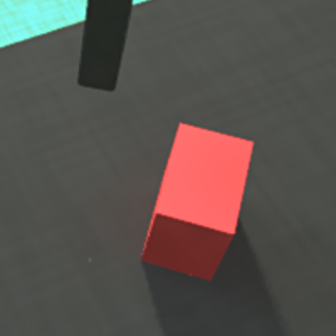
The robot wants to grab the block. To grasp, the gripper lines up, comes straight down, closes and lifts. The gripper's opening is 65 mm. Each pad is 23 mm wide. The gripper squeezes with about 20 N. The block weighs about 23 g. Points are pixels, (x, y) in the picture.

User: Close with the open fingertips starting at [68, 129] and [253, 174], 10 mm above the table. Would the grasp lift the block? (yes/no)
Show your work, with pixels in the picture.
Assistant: Way in: clear.
The fingers overlap it by 22 mm from their tips.
Width at the pads: 24 mm
Once gripped, the pads press on it about 15° from head-on.
Weight: about 23 g
Center of mass: [195, 202], 15 mm horizontally from the middle of where it's gripped
The pads can hold that.
Answer: yes
